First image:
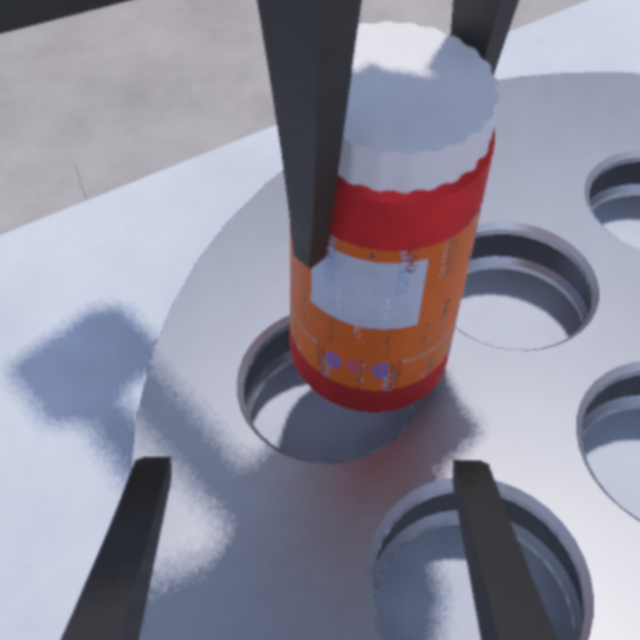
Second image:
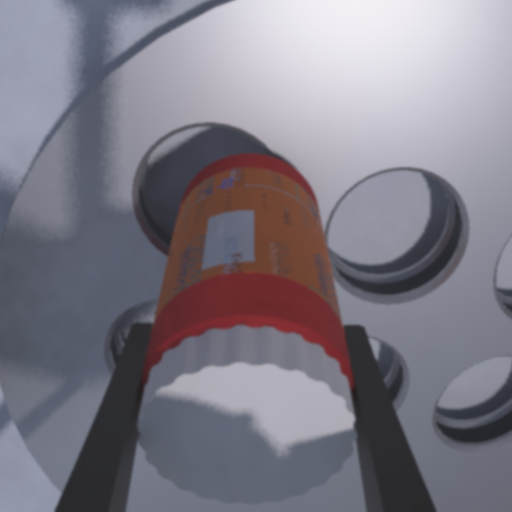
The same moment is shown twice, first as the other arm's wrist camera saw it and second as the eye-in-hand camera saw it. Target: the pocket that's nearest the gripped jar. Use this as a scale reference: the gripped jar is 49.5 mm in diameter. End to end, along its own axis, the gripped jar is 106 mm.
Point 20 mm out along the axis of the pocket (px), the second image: x=206, y=219

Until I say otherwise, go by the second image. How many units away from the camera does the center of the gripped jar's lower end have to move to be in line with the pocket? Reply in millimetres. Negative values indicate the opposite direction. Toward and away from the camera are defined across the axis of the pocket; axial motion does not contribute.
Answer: -2.3

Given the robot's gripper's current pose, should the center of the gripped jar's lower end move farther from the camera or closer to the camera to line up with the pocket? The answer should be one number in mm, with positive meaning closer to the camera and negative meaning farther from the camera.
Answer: 2.3
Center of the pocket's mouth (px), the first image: x=329, y=378
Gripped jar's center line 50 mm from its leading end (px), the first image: x=380, y=240
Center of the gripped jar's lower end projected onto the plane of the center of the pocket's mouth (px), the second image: x=249, y=208
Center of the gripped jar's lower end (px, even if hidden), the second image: x=249, y=215
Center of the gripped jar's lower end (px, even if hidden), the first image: x=369, y=343
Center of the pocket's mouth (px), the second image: x=209, y=199
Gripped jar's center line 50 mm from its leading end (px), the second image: x=248, y=295

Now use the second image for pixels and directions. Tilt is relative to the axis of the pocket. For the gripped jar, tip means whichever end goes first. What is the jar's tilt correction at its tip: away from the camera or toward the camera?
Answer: The tip needs 6° away from the camera.
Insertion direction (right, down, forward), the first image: [0.04, 0.77, 0.63]
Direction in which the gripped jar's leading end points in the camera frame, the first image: [-0.02, 0.72, 0.69]
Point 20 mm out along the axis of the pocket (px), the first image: x=326, y=338
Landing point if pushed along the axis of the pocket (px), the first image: x=369, y=357

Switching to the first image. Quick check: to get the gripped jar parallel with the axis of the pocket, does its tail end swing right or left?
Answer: Left

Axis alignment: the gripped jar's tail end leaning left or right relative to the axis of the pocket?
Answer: Right
